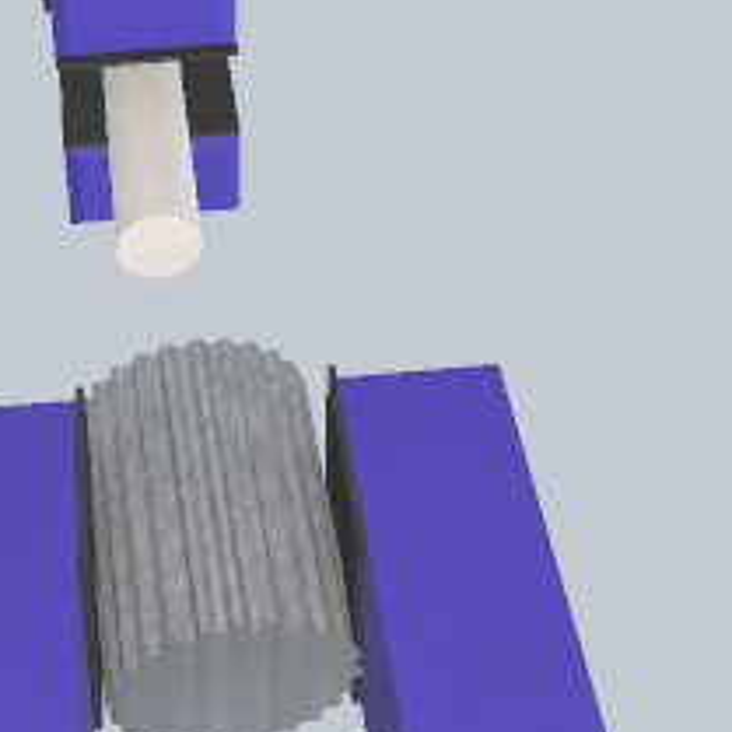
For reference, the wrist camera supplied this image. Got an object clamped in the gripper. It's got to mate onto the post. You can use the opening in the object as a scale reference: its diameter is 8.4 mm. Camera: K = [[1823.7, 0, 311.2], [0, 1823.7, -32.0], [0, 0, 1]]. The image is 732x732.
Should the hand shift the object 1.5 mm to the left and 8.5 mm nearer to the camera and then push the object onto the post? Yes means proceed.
No. That move goes the wrong way. Swing the object's tail end 7° nearer to the camera, pivoting on its leading end. Shift the object 1.5 mm to the left and 8.5 mm further from the camera. Then push it straight on.
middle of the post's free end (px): x=159, y=247
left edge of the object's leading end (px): x=88, y=423
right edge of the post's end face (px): x=202, y=242
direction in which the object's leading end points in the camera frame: [-0.17, -0.67, 0.72]
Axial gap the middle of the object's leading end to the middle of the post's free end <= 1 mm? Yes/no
no
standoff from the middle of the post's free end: 27.1 mm
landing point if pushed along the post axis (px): x=168, y=178
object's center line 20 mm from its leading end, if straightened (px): x=218, y=625
